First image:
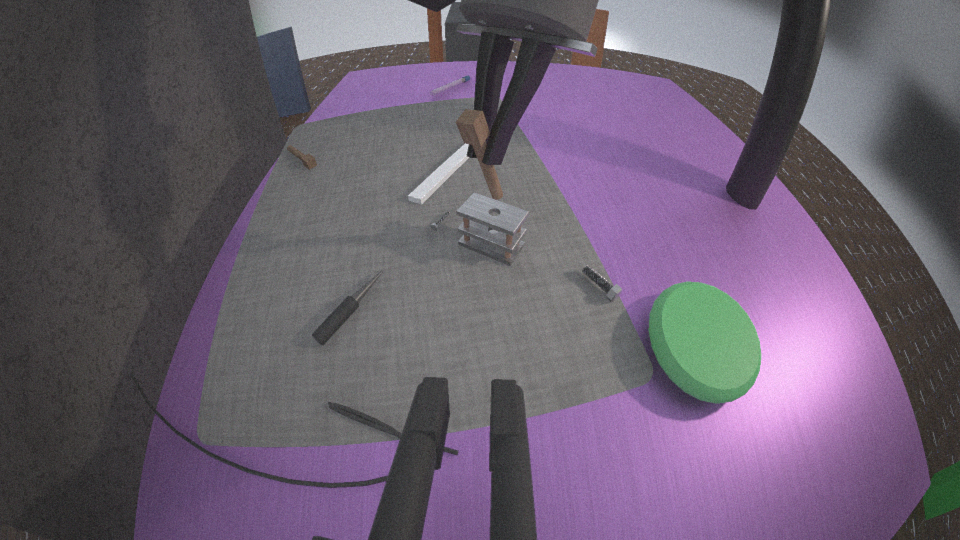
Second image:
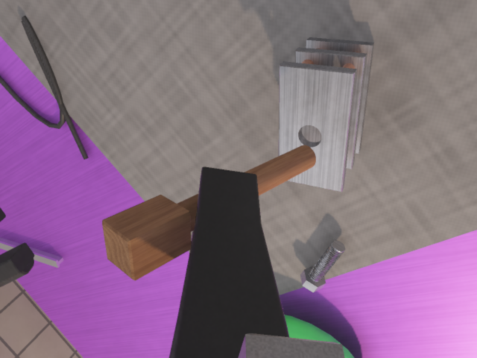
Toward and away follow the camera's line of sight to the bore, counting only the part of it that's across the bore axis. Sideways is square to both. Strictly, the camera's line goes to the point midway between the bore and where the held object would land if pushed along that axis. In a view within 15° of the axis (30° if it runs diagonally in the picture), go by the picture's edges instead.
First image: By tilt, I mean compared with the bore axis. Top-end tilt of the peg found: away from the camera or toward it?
The top end is tilted 15° toward the camera.
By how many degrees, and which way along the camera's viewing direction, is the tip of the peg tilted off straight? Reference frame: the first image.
15° away from the camera
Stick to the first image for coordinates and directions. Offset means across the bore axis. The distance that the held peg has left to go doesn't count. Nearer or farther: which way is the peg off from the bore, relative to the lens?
Farther
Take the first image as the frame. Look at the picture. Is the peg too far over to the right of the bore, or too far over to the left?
right
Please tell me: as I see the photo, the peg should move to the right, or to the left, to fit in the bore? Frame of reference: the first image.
To the left
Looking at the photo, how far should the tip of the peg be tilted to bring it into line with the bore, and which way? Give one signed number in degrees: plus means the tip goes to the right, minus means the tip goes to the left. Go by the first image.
-14°
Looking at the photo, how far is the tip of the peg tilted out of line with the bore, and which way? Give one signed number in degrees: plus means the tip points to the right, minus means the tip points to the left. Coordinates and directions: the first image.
14°
